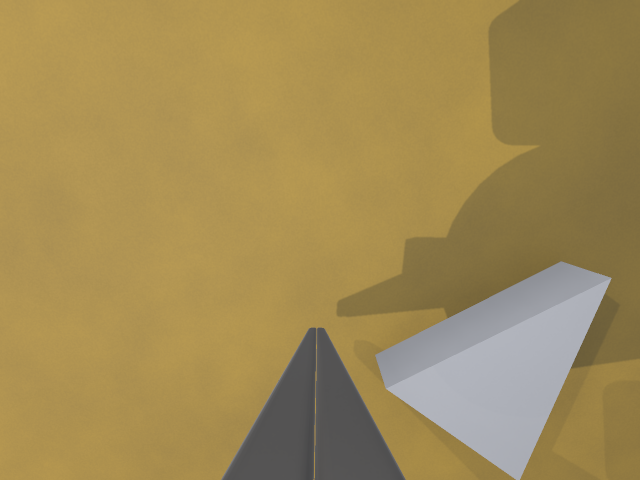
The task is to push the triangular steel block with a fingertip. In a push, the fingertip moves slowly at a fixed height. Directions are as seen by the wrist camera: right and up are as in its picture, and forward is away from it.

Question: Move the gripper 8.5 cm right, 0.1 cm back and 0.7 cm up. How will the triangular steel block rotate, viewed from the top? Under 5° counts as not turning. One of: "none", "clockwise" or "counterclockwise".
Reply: clockwise
